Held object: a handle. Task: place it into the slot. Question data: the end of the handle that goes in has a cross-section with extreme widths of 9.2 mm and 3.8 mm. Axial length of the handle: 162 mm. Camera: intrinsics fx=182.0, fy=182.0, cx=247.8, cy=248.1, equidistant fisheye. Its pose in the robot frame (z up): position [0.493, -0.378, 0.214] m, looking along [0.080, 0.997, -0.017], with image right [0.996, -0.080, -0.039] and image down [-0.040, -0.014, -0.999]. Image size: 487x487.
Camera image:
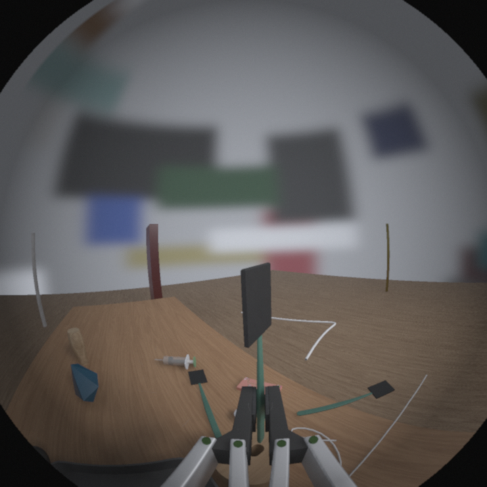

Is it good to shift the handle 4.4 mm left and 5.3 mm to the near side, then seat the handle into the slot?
No. Roll the handle 15° clockwise, as seen from its upper end. Then make that move, and push it straight in.
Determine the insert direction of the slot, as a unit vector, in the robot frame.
[0.00, 0.00, -1.00]
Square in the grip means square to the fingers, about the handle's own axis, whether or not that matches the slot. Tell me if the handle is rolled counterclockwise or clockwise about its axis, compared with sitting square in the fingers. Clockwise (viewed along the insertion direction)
Clockwise
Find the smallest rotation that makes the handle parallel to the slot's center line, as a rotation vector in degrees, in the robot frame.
[0, 0, 0]
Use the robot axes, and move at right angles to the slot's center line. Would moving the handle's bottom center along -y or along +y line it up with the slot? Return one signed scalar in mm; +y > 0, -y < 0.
-4.9
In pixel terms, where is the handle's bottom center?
x=260, y=441
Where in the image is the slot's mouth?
x=256, y=450
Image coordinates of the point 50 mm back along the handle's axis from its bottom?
x=260, y=413
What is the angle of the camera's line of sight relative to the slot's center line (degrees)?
25°
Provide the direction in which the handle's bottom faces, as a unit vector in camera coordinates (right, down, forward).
[0.04, 1.00, 0.02]
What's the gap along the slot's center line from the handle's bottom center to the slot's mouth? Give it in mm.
Hard to tell from this far: roughly 2 to 23 mm. A closer look would help.
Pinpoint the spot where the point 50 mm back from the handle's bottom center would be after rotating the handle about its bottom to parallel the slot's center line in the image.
x=260, y=413
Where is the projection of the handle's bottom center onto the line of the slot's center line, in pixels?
x=255, y=445
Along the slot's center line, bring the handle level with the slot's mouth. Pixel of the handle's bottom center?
x=260, y=445
